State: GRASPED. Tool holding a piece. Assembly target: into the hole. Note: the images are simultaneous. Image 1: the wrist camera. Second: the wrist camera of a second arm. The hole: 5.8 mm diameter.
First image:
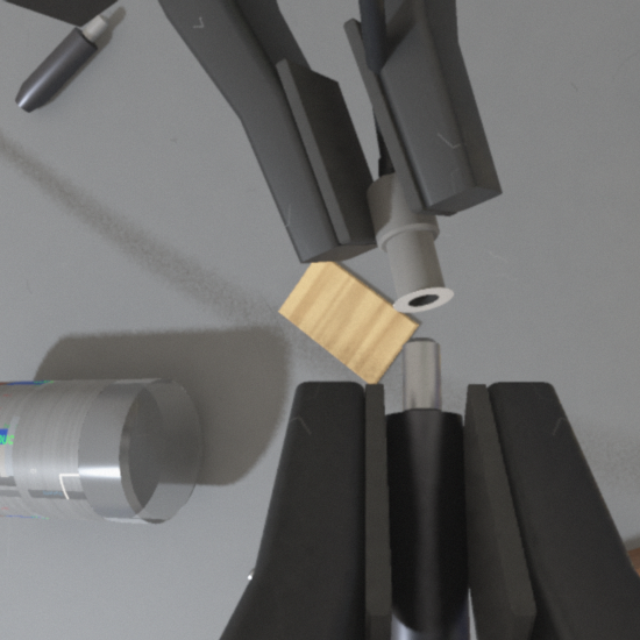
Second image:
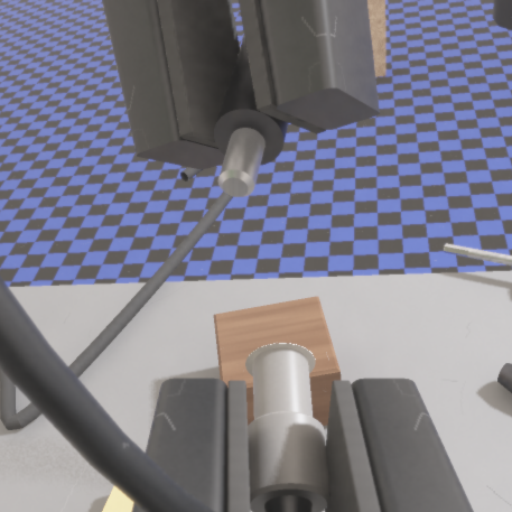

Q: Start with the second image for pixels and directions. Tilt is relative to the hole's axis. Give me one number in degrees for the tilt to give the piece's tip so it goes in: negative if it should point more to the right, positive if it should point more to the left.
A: -11°

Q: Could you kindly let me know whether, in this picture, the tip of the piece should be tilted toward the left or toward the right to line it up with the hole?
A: The tip should be tilted toward the right.

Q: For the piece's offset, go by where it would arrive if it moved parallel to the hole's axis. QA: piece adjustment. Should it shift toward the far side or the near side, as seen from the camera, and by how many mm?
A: Far side, 24.4 mm

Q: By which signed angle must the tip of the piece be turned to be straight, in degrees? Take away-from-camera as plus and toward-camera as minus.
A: -2°

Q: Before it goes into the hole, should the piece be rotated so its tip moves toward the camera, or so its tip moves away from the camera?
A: It should be rotated so its tip moves toward the camera.

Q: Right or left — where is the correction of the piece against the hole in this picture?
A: Right

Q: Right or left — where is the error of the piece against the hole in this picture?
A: Left
